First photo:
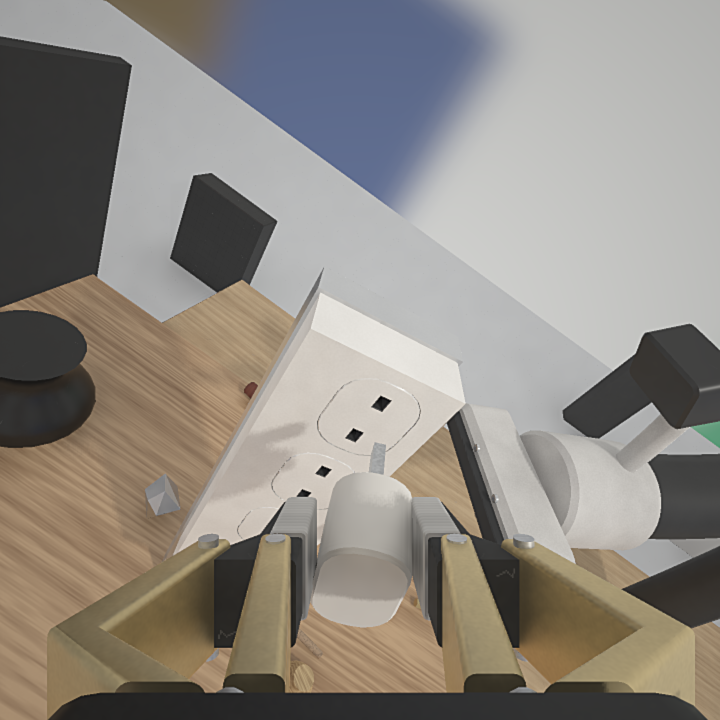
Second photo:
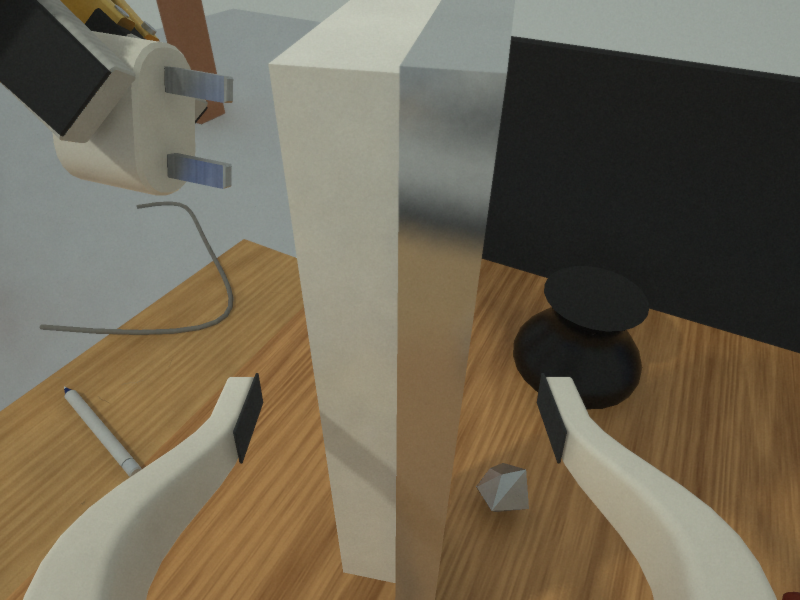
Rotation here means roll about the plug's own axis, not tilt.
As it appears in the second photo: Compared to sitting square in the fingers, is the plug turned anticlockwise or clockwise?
Anticlockwise
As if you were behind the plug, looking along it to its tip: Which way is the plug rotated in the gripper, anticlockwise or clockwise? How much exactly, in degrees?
Clockwise, 11 deg
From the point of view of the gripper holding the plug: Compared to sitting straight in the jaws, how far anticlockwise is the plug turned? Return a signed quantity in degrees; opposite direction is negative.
-11
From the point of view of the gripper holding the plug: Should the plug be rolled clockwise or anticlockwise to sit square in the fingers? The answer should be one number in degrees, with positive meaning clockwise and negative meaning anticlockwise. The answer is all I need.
-11
